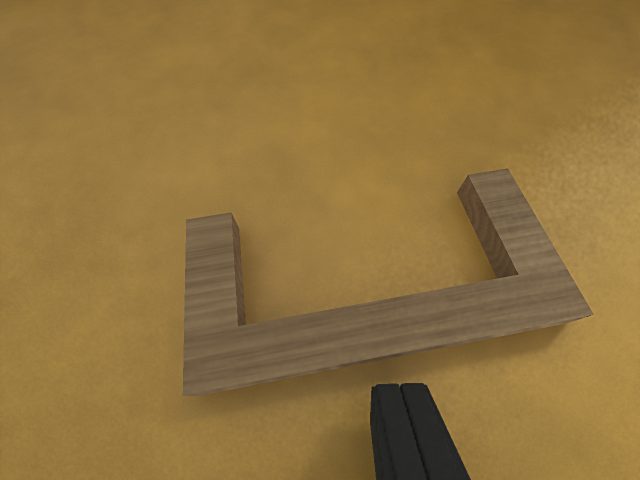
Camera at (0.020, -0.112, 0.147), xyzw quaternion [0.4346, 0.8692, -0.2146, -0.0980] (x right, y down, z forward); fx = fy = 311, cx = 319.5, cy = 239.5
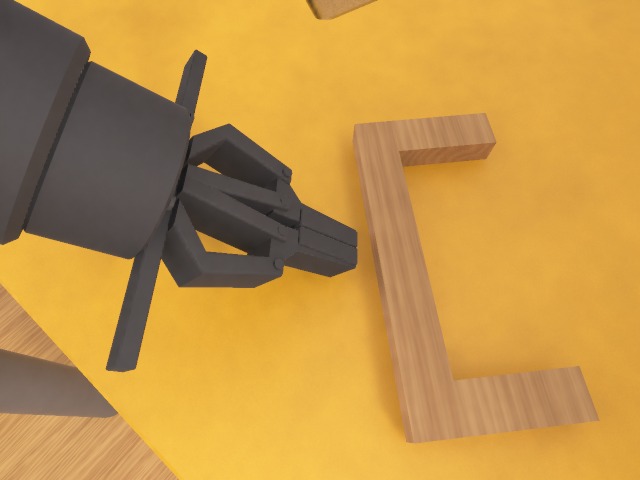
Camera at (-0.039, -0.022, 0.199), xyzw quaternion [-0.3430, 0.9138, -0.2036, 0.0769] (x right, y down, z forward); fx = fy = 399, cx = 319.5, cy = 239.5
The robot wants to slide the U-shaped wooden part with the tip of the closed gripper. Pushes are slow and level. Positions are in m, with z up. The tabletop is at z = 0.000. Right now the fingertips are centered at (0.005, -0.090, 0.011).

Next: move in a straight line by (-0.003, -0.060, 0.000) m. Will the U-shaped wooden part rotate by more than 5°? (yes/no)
yes
